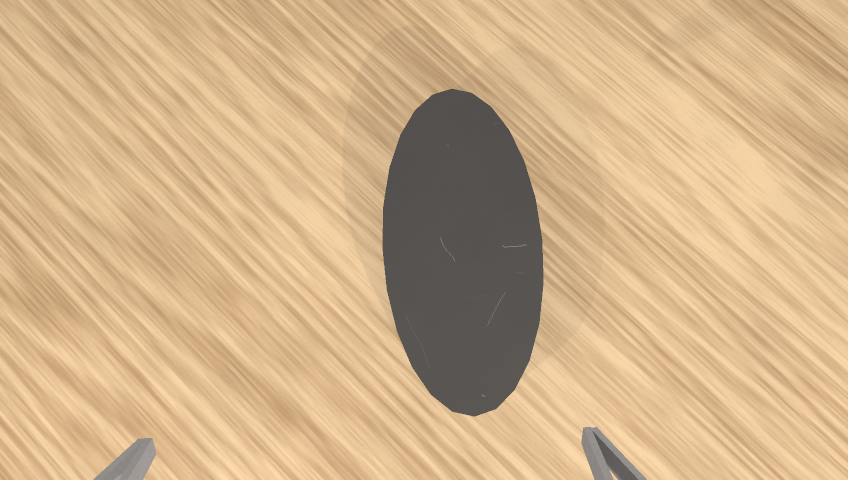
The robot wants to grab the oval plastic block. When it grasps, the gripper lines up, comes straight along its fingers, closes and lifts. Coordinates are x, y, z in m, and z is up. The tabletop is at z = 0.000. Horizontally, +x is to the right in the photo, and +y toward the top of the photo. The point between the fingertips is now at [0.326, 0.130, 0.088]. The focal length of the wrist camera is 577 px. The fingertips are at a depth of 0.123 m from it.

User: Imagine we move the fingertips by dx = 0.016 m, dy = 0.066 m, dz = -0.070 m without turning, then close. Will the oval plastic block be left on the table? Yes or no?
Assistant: Yes

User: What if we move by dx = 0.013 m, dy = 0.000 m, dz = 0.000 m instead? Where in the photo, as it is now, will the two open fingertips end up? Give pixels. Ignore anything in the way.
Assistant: [216, 445] and [642, 435]
